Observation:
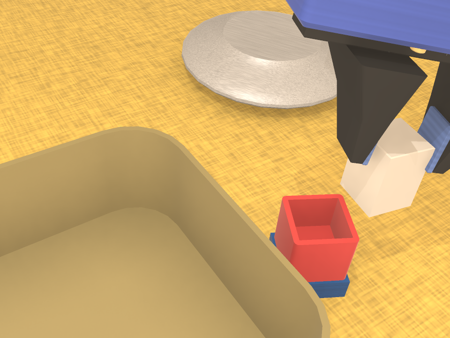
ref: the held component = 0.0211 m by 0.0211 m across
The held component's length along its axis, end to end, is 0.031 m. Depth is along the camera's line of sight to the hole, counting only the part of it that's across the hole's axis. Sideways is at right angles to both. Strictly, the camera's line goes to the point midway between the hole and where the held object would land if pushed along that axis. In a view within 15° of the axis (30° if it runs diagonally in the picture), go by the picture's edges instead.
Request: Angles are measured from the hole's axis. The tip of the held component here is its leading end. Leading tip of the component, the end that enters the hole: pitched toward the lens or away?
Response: Toward the lens

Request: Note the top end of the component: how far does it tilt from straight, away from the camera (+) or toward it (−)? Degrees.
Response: 3°

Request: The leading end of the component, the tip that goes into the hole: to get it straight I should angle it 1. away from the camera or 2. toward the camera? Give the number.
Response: 1

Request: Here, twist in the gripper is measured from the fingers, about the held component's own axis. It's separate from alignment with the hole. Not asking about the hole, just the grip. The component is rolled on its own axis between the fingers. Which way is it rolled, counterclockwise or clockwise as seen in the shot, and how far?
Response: Counterclockwise, 17°

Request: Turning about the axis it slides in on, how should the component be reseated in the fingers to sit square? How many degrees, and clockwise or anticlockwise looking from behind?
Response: 17 degrees clockwise

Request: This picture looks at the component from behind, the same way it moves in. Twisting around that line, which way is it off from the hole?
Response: Counterclockwise.

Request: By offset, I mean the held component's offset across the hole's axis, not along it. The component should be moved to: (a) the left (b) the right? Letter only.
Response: a

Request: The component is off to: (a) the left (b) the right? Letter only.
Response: b

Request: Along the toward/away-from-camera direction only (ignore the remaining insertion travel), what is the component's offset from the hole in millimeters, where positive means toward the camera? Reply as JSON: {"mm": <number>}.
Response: {"mm": -19.3}

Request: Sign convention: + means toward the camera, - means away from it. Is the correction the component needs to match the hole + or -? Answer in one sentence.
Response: The correction is +.
